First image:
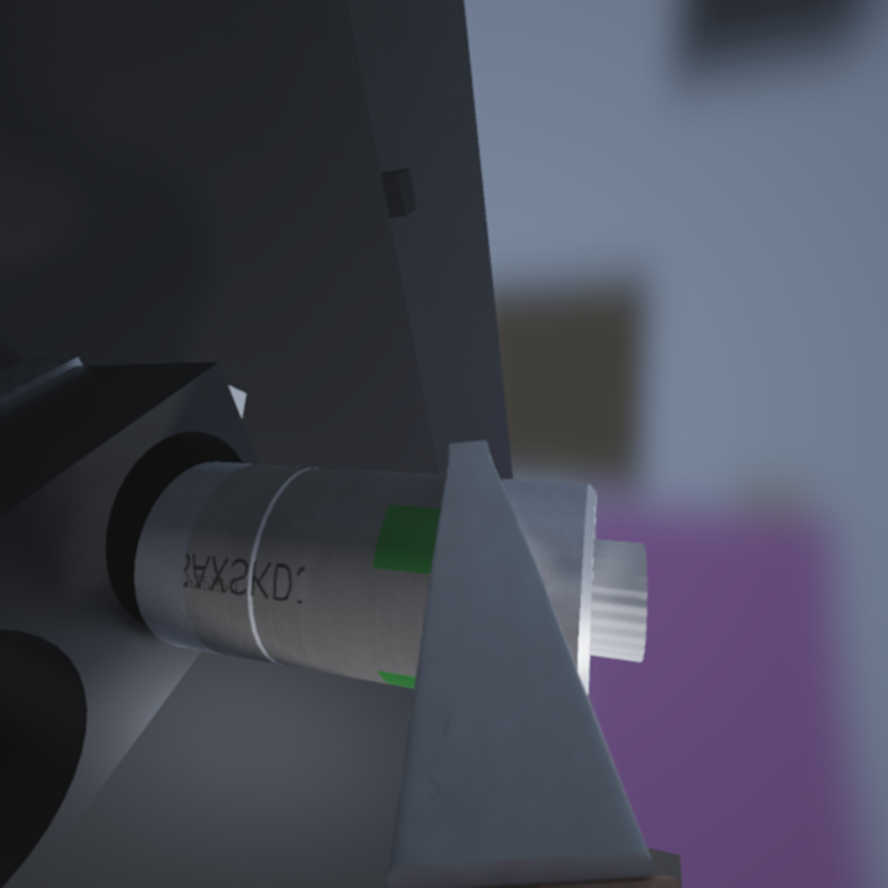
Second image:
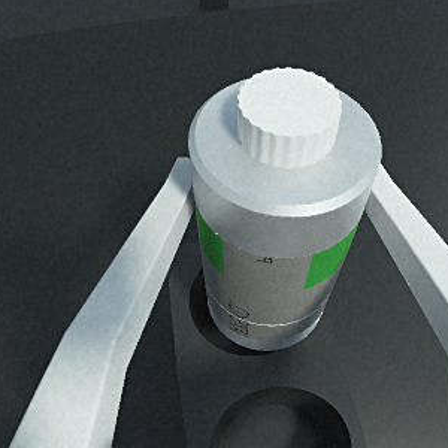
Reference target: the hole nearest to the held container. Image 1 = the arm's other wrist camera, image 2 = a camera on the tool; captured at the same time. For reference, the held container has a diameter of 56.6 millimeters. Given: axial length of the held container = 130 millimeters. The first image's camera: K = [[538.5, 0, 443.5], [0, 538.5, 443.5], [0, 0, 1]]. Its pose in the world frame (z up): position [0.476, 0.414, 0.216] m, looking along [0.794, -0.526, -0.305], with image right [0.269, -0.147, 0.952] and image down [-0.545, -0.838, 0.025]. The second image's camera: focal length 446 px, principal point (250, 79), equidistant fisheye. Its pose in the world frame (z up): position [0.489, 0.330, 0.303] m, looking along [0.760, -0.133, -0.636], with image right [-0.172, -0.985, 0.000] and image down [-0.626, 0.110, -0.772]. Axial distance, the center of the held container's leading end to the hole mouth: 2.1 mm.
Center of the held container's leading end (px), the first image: (203, 551)
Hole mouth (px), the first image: (193, 528)
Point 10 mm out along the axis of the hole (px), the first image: (219, 530)
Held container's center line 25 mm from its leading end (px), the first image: (272, 558)
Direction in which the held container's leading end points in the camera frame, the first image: [-0.96, -0.04, 0.28]
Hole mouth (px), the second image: (250, 299)
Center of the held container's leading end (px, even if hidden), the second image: (265, 298)
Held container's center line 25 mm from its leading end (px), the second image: (268, 277)
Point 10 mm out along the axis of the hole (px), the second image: (250, 291)
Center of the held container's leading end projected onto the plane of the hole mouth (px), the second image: (265, 300)
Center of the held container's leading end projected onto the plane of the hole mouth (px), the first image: (198, 550)
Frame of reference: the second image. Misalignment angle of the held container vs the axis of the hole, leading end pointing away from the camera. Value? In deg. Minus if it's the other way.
-1
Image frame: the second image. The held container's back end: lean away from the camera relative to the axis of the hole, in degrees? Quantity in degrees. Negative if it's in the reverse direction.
1
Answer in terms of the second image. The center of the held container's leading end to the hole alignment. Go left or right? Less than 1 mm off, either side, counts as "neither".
Left
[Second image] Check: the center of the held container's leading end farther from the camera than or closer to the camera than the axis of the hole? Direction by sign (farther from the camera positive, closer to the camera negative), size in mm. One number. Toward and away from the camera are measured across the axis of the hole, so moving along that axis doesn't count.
-0.3
